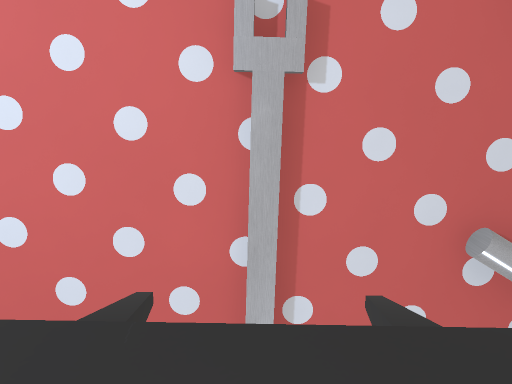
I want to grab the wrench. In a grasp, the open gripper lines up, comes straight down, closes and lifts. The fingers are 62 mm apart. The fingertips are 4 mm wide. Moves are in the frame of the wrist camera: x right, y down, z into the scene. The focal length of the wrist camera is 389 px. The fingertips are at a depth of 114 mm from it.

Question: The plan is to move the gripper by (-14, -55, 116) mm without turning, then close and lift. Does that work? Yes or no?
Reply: Yes

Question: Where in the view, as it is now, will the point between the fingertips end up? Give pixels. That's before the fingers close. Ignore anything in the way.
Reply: (233, 151)

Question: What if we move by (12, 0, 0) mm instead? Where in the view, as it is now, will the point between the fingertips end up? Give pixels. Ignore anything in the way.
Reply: (299, 300)
